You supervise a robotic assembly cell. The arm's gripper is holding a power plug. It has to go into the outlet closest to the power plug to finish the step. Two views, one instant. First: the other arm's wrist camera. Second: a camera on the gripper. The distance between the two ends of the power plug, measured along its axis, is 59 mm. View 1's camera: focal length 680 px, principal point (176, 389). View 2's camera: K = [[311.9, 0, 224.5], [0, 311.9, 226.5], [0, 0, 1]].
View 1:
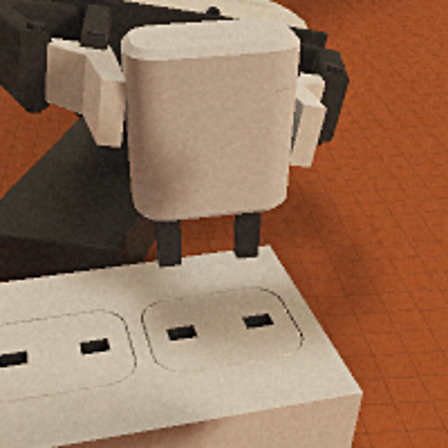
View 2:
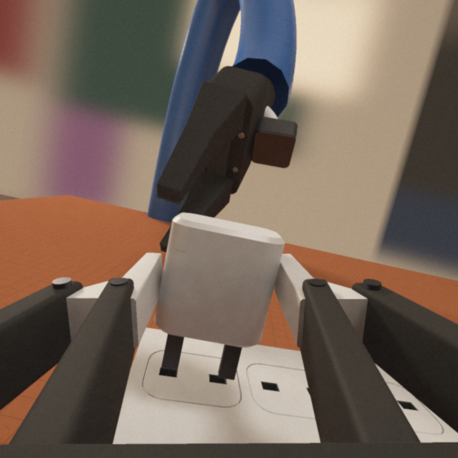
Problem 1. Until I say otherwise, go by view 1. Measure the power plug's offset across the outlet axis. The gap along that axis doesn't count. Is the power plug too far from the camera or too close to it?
Too far from the camera, by 14.6 mm.
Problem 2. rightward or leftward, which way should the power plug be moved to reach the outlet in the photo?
rightward
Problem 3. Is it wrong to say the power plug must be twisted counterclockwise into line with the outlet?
No
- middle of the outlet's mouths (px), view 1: (220, 326)
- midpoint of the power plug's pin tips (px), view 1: (207, 259)
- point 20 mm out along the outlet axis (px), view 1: (221, 265)
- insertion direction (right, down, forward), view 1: [0.02, 0.74, 0.67]
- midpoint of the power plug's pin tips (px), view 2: (198, 371)
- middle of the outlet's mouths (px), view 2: (193, 375)
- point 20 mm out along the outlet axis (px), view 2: (202, 334)
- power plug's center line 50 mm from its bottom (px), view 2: (224, 247)
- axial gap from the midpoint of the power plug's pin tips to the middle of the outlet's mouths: 12.7 mm
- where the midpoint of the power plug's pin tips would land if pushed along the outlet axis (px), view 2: (191, 400)
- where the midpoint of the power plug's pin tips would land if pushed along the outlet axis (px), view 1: (207, 296)
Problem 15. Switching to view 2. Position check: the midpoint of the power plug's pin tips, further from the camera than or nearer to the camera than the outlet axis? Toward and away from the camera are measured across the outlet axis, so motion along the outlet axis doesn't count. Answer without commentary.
nearer
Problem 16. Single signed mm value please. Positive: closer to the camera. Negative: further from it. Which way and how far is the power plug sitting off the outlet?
15.0
